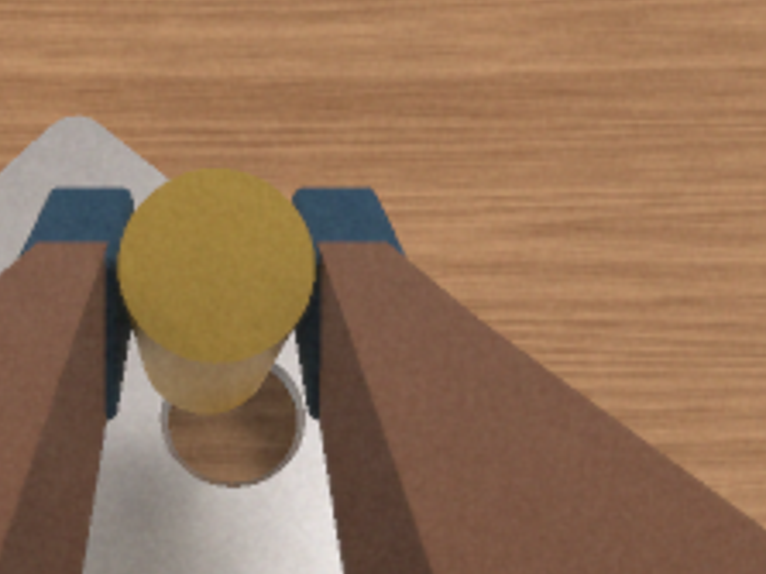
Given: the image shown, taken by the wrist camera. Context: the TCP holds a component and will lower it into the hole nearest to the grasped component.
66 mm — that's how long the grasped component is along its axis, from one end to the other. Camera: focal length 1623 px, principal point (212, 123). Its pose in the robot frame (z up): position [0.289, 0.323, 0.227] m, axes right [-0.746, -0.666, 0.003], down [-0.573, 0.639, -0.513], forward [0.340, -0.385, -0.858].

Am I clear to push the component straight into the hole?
Not yet. Swing the component's upper end 17 degrees further from the camera, pivoting on its bottom. Move the component 3.6 mm to the right and 2.9 mm further from the camera. Then push it straight in.

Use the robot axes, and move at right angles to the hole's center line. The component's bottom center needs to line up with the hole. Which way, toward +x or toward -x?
-x

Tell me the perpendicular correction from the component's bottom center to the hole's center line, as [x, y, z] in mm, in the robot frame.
[-0.8, -4.5, 0.0]

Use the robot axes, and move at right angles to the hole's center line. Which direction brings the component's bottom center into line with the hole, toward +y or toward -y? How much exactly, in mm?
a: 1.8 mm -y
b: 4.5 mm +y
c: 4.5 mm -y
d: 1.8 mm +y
c

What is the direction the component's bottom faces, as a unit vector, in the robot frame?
[0.21, -0.21, -0.95]
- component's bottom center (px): (206, 347)
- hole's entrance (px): (232, 416)
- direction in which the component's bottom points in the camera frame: [-0.02, 0.24, 0.97]
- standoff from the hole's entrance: 30.9 mm
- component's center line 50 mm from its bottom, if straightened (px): (206, 136)
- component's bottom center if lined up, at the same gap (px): (236, 325)
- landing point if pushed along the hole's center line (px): (206, 436)
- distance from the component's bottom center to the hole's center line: 4.6 mm
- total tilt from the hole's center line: 17 degrees
